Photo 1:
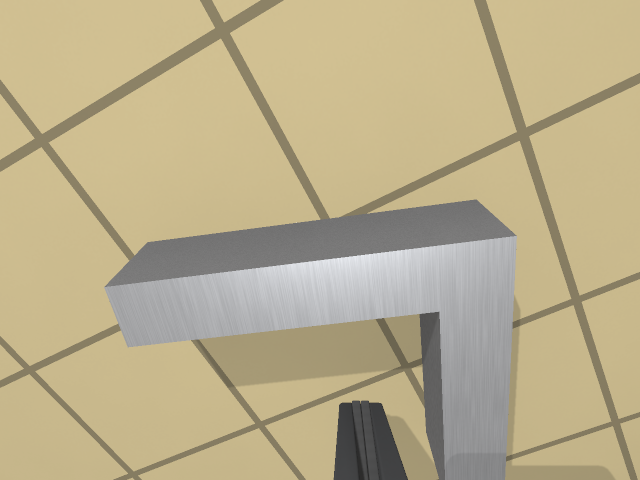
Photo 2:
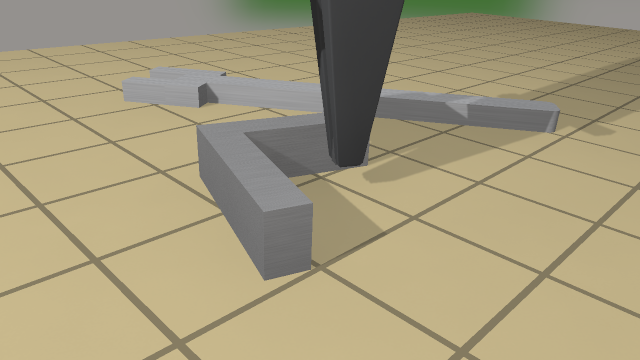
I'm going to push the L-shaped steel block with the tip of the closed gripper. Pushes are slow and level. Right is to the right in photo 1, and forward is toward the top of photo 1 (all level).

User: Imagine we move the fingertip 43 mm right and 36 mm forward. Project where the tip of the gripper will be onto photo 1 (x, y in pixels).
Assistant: [530, 309]

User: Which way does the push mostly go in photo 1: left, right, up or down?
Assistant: right

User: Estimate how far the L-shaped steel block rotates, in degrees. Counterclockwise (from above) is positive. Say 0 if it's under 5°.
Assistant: 33

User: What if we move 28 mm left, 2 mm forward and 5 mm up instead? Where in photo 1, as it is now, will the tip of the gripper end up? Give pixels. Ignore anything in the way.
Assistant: [262, 422]

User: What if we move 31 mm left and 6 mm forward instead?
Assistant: [254, 399]

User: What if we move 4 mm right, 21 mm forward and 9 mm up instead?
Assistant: [382, 380]
